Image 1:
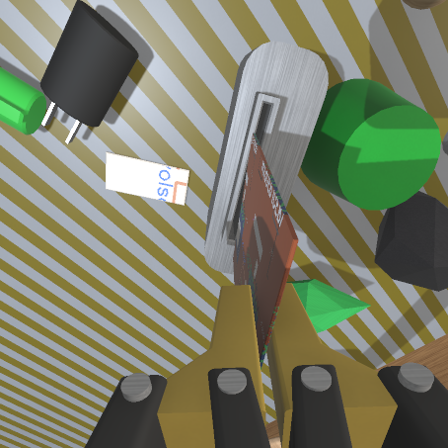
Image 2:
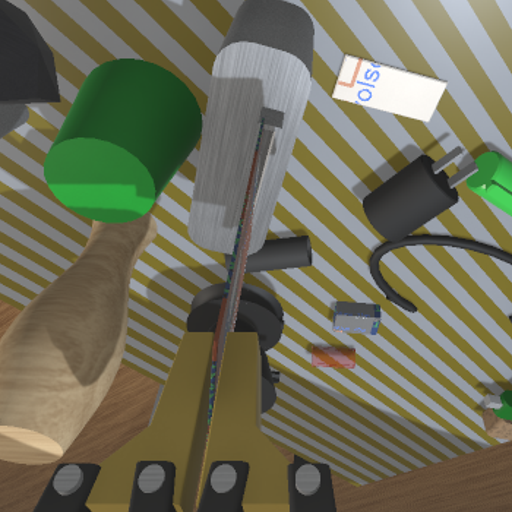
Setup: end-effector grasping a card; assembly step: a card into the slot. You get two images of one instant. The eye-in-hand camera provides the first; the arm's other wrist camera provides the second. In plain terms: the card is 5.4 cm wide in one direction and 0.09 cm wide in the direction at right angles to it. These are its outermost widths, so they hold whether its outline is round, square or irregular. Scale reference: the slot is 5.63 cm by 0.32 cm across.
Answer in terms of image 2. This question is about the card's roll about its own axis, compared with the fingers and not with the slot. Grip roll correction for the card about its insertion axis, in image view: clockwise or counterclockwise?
counterclockwise
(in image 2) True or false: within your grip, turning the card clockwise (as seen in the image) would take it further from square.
True
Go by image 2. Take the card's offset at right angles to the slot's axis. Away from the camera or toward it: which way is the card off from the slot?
toward
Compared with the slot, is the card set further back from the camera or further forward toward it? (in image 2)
Further forward
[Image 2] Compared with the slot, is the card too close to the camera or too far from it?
Too close
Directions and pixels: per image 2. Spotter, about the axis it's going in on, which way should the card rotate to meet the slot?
Clockwise
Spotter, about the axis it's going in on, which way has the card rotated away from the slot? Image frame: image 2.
Counterclockwise
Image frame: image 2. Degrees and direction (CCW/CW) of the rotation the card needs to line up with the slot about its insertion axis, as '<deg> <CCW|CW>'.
6 CW
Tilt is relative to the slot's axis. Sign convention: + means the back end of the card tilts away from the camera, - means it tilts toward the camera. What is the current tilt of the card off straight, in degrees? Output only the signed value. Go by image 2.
-2
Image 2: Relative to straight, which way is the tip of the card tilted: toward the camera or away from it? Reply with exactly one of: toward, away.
away
